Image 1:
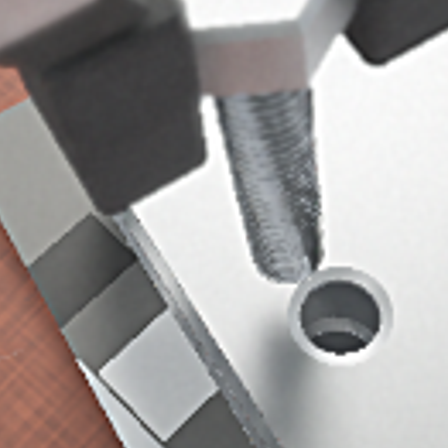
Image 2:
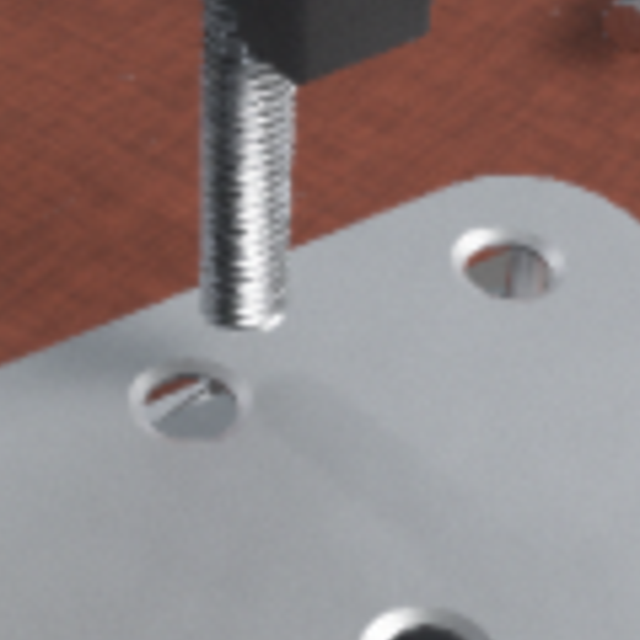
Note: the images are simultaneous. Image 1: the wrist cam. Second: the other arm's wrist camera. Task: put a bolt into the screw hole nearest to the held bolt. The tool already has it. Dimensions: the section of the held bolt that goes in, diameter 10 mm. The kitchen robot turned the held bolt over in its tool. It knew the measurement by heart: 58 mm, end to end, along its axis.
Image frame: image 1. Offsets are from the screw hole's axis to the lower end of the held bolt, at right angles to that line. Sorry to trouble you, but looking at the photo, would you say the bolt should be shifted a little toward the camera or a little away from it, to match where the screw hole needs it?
toward
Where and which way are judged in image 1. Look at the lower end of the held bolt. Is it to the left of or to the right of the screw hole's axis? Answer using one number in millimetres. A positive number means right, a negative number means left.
-7
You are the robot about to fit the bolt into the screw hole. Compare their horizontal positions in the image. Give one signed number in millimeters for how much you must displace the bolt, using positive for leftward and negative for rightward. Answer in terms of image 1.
-7 mm
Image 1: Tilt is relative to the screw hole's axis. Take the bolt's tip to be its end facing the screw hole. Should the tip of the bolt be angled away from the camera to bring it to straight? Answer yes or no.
no
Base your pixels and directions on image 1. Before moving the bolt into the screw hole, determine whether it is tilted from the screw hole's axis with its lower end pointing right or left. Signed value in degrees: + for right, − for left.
2
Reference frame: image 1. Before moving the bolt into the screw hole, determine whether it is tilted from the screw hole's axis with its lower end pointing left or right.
right
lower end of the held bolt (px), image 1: (287, 250)
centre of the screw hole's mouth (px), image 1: (340, 314)
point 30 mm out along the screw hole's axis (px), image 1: (346, 210)
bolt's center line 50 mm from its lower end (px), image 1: (249, 14)
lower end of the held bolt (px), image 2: (243, 307)
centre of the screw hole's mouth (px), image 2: (190, 401)
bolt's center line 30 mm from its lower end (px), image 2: (248, 86)
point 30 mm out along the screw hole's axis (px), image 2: (200, 191)
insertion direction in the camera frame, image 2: [-0.05, 0.82, 0.57]
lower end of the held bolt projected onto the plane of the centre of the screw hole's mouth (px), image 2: (240, 360)
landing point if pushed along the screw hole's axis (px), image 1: (289, 275)
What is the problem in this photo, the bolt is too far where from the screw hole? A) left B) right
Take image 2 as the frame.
B
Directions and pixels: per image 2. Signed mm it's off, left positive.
-5 mm
